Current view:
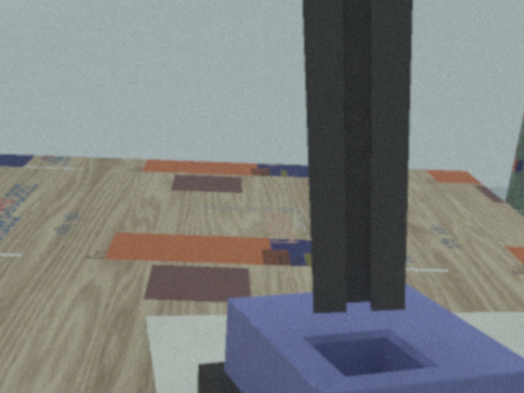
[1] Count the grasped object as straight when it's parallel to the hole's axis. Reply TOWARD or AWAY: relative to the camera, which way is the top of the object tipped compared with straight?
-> TOWARD

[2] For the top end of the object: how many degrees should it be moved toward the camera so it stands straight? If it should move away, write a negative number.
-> -2°

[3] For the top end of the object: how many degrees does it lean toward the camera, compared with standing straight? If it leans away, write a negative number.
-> +2°

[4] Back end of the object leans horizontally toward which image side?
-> Left

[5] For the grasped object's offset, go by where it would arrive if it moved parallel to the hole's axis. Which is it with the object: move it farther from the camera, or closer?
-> Move it closer to the camera, 2.9 mm.

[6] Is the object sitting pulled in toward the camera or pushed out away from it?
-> Pushed out away from the camera, 2.9 mm.

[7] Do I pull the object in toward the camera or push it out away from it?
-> Pull it in toward the camera, 2.9 mm.

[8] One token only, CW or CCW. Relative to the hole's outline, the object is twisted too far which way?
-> CW

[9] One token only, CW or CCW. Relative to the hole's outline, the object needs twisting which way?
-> CCW

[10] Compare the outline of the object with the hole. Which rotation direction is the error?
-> Clockwise

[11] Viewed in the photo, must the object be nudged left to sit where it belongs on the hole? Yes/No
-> No

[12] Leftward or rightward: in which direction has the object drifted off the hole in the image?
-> Leftward
